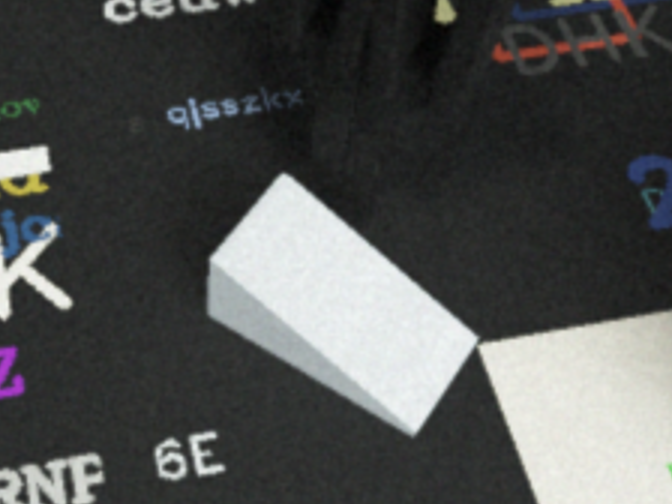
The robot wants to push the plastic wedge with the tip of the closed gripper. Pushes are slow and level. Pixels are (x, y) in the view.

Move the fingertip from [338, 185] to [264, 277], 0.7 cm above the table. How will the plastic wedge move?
It slides, and turns counterclockwise by about 35° (seen from above).
